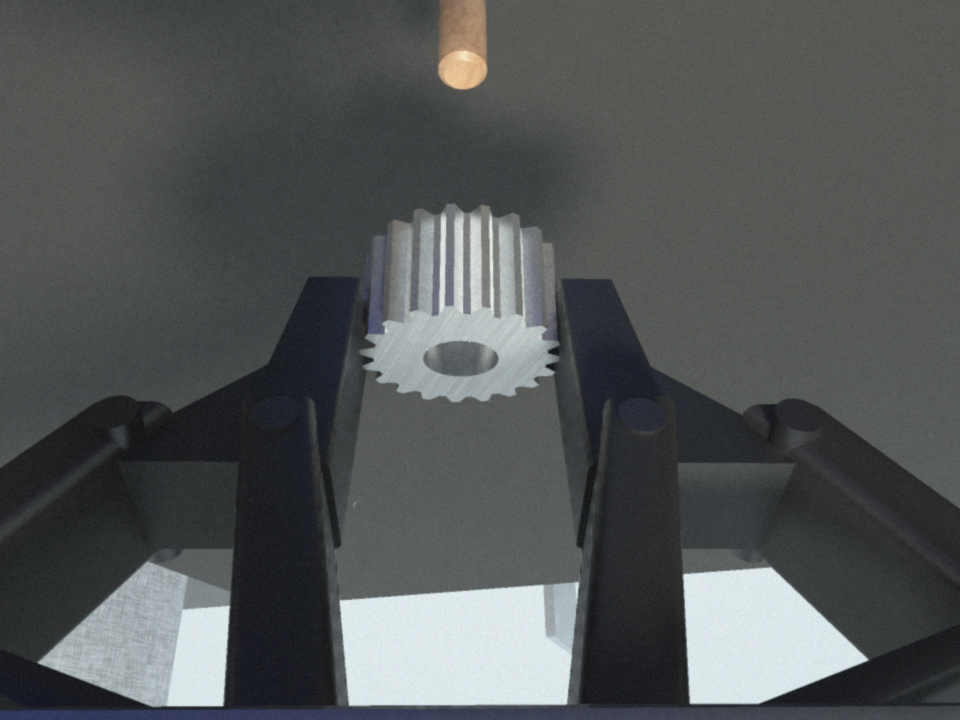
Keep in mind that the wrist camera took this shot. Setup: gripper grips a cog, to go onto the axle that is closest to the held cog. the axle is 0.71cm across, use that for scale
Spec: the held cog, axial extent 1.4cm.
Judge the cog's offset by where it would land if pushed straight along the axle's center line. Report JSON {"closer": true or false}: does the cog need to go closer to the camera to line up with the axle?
{"closer": true}
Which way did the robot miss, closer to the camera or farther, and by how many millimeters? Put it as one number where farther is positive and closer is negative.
+4.7 mm
